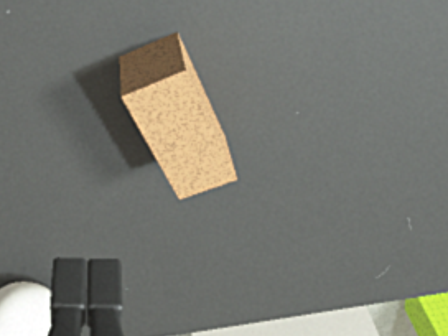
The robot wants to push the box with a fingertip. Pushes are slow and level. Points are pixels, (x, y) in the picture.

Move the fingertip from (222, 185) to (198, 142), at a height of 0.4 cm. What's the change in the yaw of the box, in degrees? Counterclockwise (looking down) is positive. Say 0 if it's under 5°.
0
